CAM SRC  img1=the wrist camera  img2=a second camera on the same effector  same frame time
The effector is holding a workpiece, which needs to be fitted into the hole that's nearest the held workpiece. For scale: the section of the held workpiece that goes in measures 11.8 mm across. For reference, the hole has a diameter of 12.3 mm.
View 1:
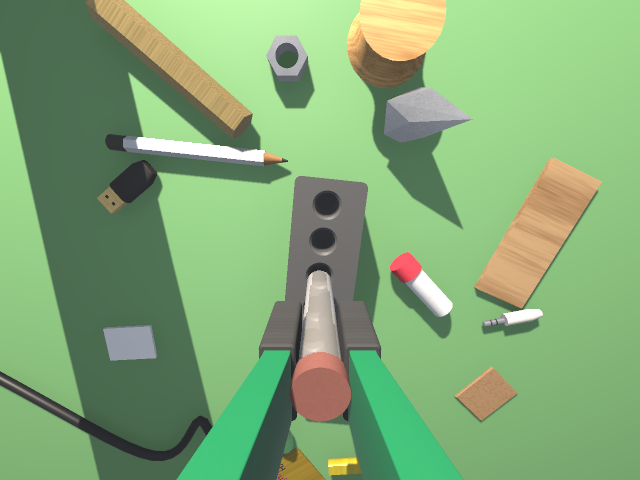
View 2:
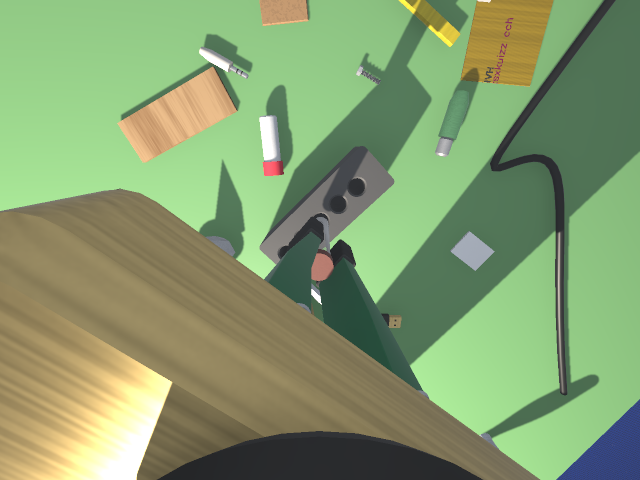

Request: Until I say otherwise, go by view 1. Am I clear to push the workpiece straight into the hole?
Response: Yes. It's lined up and straight, so slide it straight in.

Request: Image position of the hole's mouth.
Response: (319, 276)

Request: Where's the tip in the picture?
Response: (319, 281)

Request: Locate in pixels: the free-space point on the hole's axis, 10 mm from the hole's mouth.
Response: (319, 282)

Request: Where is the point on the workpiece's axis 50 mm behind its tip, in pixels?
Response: (319, 332)

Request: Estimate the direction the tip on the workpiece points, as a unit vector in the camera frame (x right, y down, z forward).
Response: [-0.01, -0.19, 0.98]

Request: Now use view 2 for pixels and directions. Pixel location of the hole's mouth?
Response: (320, 221)

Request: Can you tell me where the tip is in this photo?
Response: (320, 224)

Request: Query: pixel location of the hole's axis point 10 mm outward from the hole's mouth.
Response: (320, 224)

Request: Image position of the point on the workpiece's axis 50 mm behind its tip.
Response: (319, 247)

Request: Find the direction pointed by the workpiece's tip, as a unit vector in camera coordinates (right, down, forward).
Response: [0.01, -0.31, 0.95]

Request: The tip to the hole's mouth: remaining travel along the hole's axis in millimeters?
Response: 8.4 mm

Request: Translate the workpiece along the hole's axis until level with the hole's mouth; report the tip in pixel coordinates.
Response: (320, 221)

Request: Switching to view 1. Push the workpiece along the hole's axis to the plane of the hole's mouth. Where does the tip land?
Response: (319, 275)

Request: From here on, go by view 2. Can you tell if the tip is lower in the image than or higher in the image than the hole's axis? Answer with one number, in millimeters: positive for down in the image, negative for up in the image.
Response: +0.2
